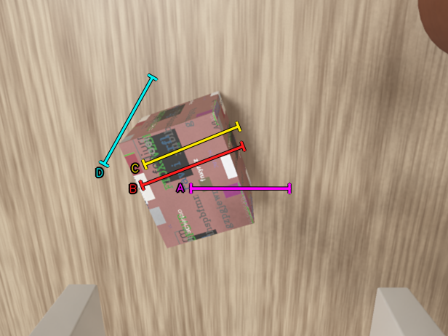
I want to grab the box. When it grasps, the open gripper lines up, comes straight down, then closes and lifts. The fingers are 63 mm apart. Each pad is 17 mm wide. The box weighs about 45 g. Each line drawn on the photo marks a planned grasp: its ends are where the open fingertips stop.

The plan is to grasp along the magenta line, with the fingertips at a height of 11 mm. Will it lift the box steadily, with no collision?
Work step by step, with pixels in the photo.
Open fingertips: (190, 188) and (289, 188)
Way in: a finger hits the box at (171, 235).
Answer: No.
